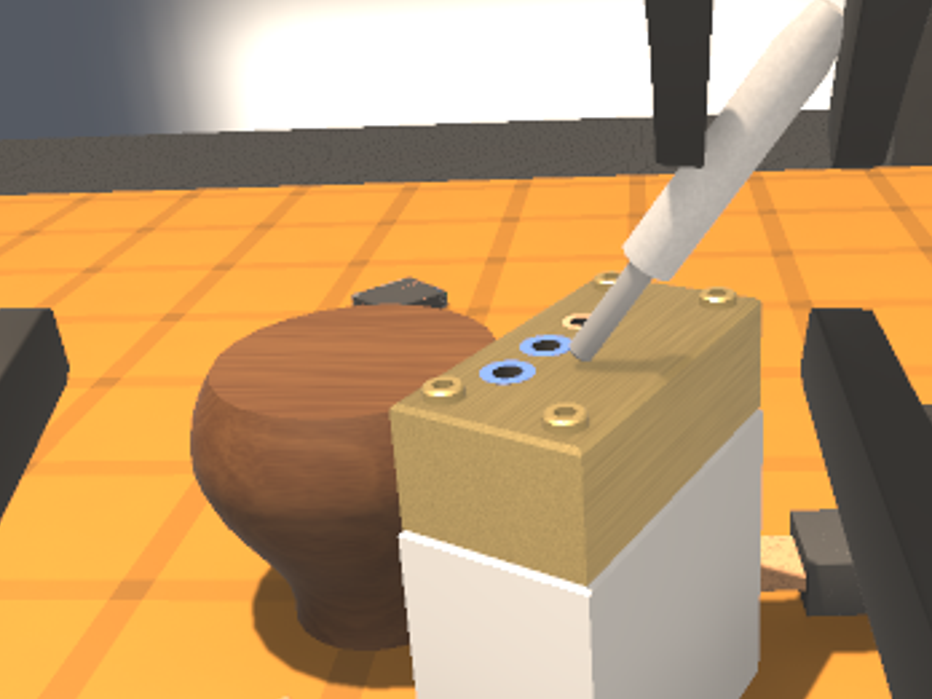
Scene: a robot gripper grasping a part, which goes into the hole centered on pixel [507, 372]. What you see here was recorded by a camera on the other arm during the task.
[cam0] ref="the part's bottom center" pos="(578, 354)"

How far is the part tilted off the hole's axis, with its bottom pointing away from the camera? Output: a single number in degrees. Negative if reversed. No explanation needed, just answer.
11
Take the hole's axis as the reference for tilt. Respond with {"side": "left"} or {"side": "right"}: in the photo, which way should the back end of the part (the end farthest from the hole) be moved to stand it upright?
{"side": "left"}
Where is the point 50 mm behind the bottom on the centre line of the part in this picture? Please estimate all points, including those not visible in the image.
(789, 71)
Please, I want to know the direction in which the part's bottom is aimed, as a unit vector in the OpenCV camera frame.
[-0.51, 0.73, 0.45]
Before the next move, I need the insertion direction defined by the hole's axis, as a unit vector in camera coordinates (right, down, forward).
[0.06, 0.93, 0.36]
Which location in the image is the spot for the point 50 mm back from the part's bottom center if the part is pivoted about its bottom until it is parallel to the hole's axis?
(562, 1)
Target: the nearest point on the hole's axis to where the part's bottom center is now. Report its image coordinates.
(506, 360)
